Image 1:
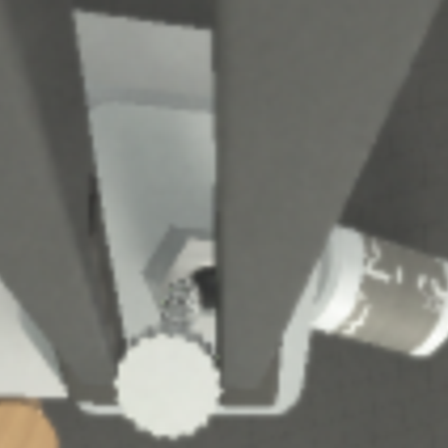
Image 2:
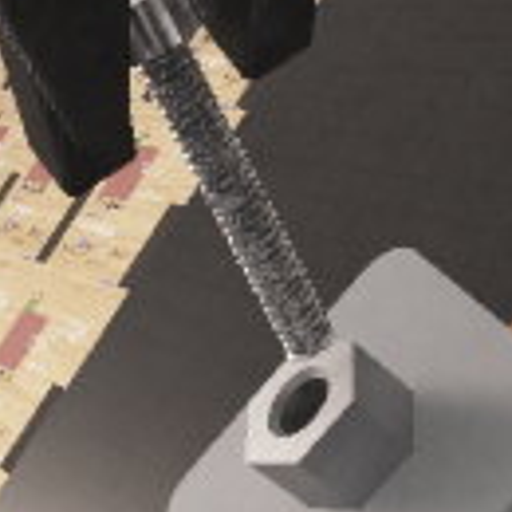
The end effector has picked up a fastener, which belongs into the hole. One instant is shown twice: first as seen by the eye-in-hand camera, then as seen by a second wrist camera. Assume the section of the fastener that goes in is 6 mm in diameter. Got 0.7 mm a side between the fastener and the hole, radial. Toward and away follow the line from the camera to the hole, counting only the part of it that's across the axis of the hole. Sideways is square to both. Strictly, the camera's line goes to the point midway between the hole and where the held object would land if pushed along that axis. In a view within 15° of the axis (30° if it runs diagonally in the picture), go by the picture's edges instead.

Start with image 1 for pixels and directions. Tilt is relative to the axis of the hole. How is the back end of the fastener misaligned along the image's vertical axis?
Tilted down
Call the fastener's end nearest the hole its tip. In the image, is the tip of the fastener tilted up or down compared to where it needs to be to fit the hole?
up
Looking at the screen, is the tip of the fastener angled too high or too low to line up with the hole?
Too high
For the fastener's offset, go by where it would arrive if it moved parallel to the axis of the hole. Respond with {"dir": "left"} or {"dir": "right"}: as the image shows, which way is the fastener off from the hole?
{"dir": "left"}
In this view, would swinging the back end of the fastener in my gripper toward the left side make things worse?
Yes
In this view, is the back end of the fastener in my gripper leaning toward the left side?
Yes
